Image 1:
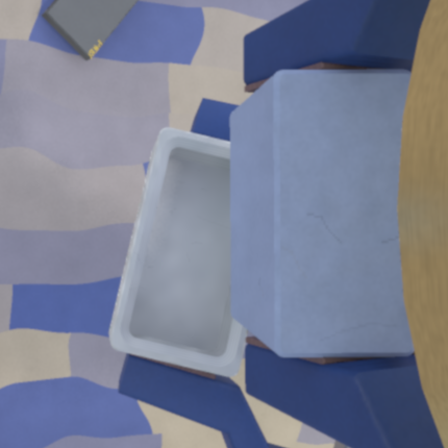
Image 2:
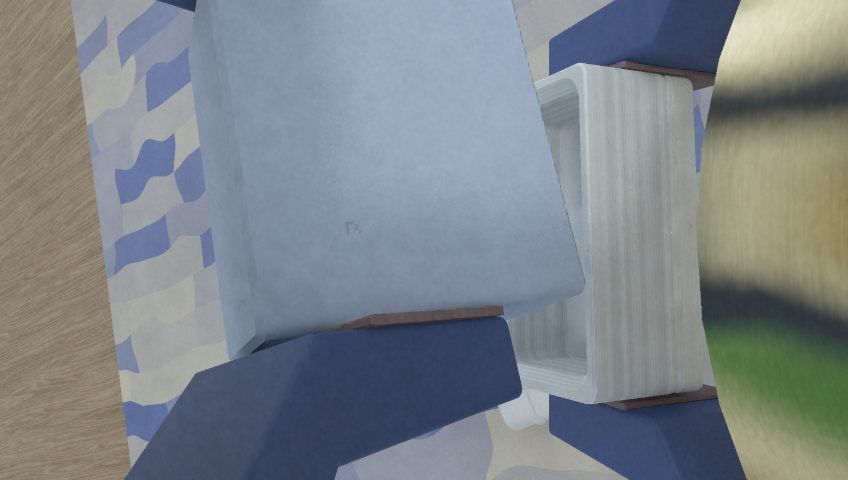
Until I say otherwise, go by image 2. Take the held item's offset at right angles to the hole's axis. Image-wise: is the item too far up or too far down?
Too far up

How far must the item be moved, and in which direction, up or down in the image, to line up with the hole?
11.9 mm down

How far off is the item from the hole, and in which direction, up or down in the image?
11.9 mm up

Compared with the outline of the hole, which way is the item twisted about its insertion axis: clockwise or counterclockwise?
It's twisted counterclockwise.

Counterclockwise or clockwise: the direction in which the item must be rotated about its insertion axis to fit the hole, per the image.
clockwise

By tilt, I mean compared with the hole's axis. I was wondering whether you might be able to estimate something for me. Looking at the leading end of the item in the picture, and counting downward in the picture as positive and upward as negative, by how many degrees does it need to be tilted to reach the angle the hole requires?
+5°

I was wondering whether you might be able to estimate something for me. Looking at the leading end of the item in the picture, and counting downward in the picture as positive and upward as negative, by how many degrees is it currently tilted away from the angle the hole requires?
-5°

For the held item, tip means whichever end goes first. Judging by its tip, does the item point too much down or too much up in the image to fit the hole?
up

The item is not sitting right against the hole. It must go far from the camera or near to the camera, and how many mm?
Far from the camera, by 12.1 mm.

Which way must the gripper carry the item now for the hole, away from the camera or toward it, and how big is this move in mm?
Away from the camera, 12.1 mm.

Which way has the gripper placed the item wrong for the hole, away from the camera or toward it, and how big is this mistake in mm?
Toward the camera, 12.1 mm.
